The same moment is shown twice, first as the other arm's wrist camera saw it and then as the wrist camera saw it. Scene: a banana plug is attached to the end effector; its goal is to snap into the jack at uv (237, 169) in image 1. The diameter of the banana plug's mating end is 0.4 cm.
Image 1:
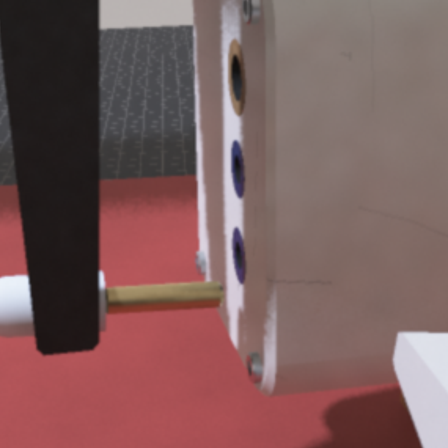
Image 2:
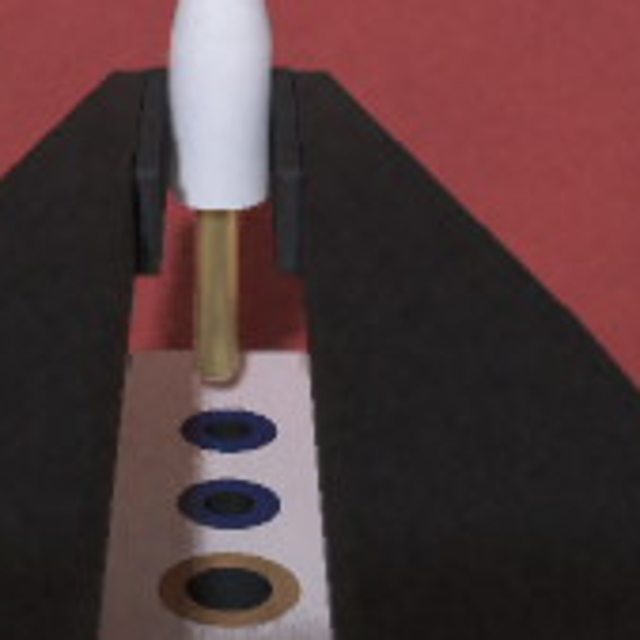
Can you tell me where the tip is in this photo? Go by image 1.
(221, 294)
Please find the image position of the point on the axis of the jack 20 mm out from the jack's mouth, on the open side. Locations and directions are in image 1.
(102, 180)
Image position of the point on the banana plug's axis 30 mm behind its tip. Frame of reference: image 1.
(22, 306)
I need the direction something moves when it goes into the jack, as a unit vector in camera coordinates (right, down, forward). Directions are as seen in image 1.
[0.99, -0.08, 0.10]
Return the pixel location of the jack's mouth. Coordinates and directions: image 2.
(228, 503)
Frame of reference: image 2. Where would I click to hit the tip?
(214, 373)
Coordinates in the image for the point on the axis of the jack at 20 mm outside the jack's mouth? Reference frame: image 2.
(233, 280)
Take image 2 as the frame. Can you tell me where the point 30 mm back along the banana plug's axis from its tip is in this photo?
(220, 62)
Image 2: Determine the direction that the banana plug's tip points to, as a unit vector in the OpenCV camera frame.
[-0.02, 0.94, 0.34]
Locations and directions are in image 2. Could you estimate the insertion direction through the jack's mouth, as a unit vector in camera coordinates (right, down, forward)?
[-0.02, 0.95, 0.30]
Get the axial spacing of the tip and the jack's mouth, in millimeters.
3.0 mm
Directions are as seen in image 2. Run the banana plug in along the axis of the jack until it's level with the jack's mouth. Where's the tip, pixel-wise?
(213, 403)
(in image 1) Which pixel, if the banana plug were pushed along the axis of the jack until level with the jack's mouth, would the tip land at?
(241, 292)
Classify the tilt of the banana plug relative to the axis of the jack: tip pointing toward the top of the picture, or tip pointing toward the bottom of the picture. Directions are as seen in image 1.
down
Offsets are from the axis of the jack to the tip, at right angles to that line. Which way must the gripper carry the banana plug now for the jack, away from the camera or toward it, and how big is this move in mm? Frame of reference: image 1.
Toward the camera, 5.7 mm.
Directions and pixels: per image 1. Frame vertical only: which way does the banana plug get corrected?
Toward the top
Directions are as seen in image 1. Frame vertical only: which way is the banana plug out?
Toward the bottom
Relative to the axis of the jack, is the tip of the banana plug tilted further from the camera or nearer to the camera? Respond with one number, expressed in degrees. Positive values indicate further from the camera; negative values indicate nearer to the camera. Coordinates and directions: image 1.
0.8
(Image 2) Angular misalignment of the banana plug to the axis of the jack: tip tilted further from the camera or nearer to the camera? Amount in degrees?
further, 2.1°
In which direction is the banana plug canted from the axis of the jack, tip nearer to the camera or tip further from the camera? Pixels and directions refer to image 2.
further
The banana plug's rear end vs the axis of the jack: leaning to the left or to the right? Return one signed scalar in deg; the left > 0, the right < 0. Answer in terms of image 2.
0.0
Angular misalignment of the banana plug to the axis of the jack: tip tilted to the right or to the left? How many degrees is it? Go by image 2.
0.0°
